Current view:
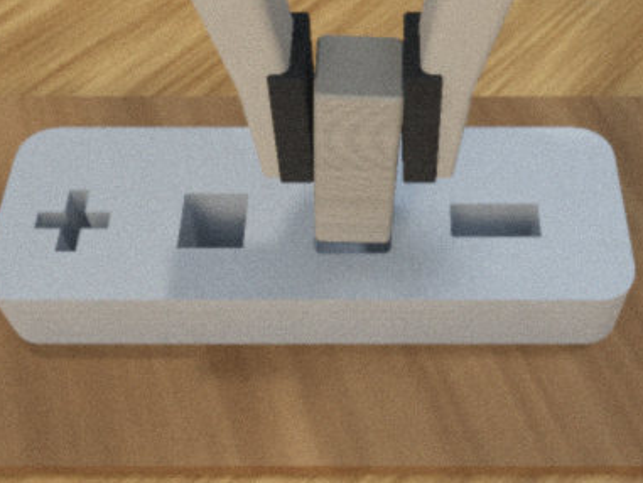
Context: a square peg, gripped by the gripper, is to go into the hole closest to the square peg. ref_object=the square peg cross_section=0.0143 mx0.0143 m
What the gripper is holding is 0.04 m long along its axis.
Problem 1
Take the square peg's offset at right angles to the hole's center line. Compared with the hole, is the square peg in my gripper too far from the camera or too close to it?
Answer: It's too close to the camera.
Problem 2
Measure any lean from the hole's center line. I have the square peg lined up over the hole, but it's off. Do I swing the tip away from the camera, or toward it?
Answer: Away from the camera.
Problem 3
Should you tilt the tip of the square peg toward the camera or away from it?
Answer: away
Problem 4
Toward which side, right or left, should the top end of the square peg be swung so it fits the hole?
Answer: left
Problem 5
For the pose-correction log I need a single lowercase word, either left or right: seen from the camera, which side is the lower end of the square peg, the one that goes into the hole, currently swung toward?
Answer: left
